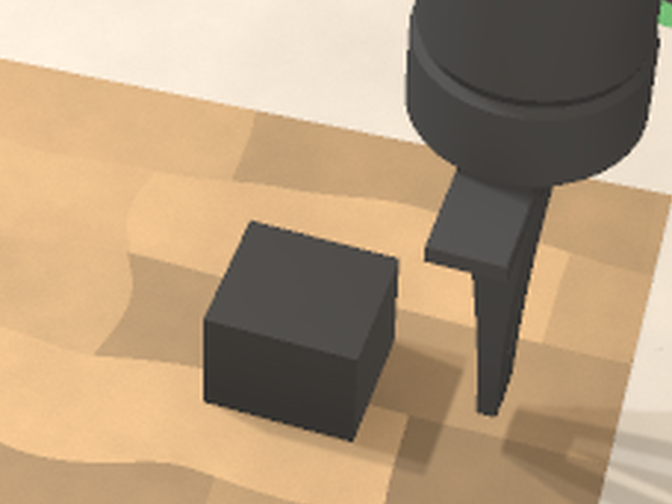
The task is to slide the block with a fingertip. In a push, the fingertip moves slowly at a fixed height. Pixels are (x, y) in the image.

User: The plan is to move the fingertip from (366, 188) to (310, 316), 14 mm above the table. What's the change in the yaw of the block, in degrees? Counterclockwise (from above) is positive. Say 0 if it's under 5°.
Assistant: 0
